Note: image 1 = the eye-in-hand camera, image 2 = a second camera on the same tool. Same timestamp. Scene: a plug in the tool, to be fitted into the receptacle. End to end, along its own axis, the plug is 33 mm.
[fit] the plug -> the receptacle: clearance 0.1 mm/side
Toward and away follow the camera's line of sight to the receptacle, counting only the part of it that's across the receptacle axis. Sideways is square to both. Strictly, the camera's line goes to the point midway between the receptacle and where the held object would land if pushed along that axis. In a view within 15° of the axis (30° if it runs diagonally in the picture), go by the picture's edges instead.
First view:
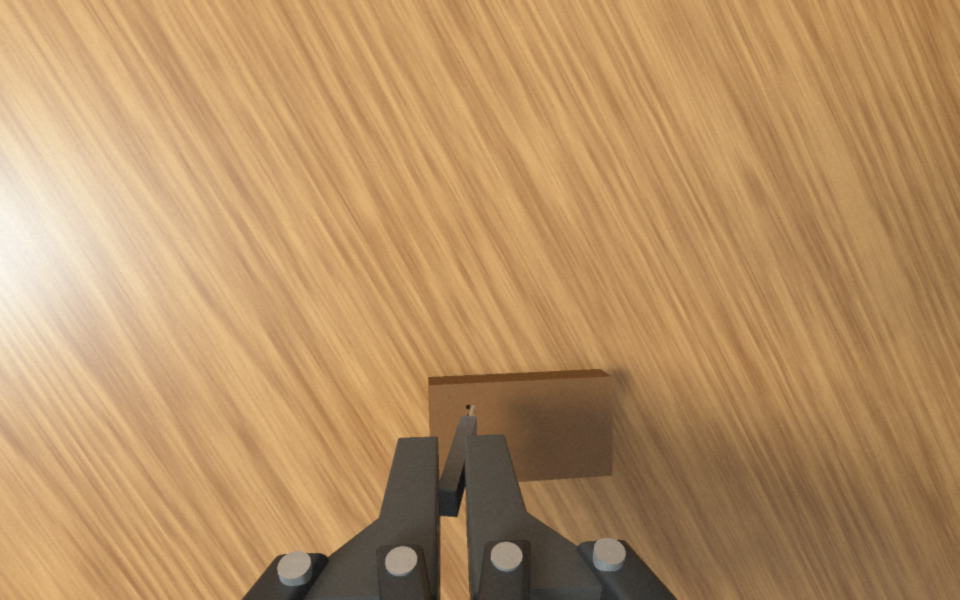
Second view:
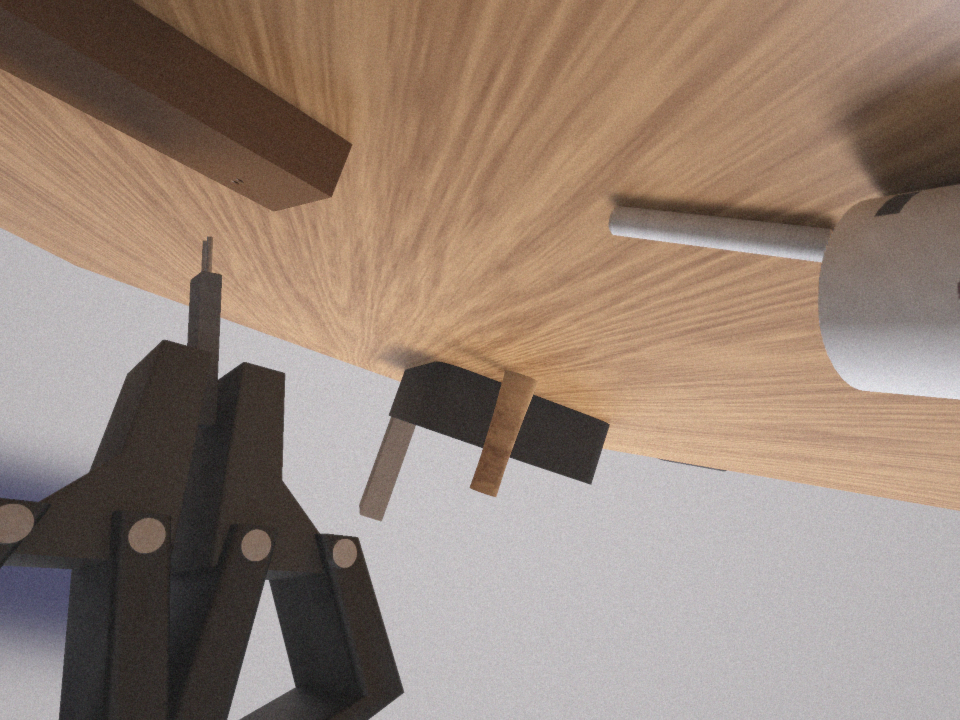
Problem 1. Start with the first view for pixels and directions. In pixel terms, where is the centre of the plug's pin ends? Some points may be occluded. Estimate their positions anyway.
(473, 411)
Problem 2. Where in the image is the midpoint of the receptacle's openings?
(468, 411)
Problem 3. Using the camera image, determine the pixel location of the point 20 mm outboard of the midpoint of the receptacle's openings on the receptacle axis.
(478, 437)
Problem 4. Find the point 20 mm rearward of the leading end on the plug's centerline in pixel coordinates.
(459, 461)
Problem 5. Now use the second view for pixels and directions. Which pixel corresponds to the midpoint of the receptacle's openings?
(237, 181)
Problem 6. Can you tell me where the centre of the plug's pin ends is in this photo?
(207, 239)
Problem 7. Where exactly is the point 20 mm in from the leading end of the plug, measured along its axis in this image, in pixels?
(202, 349)
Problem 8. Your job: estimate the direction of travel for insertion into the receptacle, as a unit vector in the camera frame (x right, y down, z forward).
[0.32, -0.94, 0.14]
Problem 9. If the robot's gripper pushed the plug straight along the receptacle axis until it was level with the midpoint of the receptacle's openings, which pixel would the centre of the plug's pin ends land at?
(231, 183)
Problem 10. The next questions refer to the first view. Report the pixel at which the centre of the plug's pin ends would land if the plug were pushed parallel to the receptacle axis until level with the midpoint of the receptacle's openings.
(468, 399)
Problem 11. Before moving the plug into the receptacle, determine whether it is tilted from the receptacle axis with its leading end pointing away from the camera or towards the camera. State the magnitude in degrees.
8 deg towards
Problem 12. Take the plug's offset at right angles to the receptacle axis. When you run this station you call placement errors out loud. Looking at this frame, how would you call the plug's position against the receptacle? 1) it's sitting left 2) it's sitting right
2
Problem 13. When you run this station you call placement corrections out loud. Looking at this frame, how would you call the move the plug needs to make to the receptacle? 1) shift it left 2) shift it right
1
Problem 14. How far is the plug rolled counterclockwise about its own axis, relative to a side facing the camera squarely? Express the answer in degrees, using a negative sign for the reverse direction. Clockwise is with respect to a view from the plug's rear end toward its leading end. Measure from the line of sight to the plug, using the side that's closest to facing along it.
16
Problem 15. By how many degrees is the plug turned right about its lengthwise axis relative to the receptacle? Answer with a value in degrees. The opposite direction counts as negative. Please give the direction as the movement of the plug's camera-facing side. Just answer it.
0
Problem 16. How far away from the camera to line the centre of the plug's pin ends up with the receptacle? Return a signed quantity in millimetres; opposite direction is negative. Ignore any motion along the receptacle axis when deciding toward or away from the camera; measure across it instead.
3.0
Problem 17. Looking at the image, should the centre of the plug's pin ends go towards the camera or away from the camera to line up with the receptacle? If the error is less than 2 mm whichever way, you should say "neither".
Away
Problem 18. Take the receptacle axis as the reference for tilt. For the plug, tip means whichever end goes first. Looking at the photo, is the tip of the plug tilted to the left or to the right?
To the right.
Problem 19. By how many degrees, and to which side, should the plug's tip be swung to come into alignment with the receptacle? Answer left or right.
19 degrees, left
